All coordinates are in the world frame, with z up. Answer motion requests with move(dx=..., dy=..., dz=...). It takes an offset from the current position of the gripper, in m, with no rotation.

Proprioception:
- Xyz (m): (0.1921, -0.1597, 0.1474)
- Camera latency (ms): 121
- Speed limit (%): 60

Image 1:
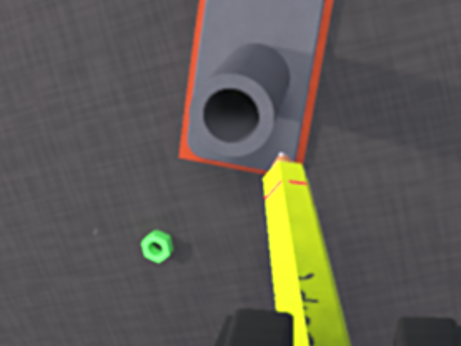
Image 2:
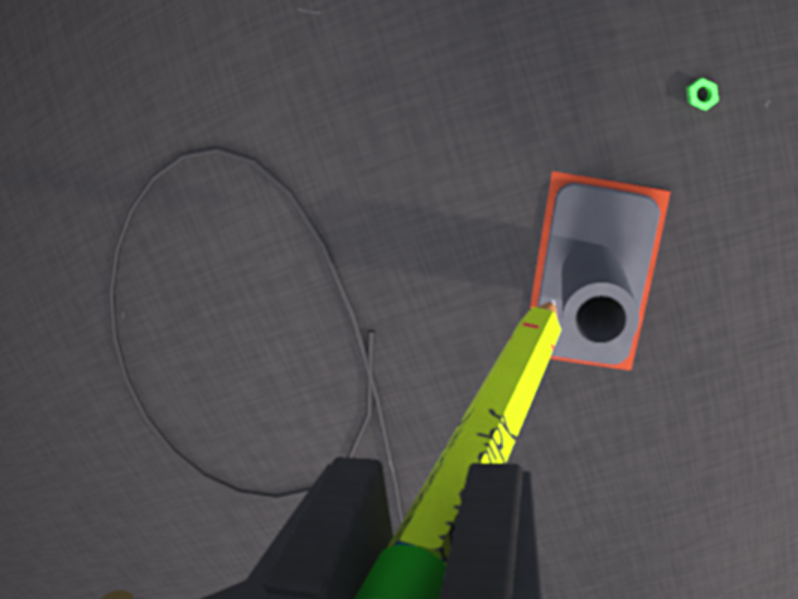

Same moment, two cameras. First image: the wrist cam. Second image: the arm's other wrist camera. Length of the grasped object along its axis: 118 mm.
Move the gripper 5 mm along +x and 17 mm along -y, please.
move(dx=0.0050, dy=-0.0170, dz=0.0000)
